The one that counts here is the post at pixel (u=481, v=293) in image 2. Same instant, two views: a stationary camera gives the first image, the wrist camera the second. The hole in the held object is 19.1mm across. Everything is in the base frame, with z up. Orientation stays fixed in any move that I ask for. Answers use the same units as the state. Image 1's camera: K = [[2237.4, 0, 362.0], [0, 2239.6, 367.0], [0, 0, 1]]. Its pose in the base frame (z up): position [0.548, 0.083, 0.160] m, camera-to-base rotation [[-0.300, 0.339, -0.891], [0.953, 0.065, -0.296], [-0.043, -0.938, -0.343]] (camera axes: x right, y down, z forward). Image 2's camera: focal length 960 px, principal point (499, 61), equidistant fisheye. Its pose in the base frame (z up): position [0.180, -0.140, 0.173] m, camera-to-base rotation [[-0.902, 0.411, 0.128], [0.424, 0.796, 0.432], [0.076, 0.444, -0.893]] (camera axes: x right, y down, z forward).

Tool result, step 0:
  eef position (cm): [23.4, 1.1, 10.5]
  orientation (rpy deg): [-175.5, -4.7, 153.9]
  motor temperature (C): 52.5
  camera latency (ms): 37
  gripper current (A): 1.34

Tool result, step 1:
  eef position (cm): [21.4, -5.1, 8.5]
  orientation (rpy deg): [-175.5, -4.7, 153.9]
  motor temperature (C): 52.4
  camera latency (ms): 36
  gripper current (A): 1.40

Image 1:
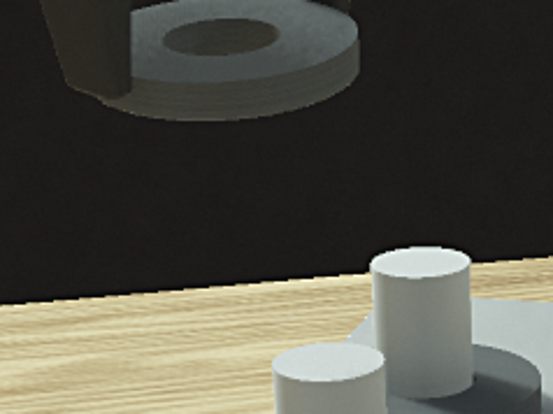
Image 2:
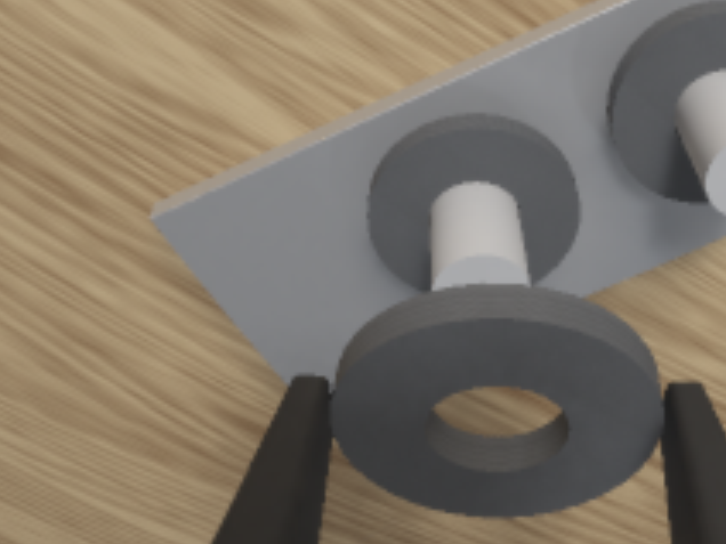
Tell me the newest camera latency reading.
36 ms
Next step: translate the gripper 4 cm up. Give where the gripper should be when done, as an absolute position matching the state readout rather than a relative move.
[21.4, -5.1, 12.5]
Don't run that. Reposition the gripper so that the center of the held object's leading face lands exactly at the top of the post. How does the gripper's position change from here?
[0.8, 1.8, -4.5]
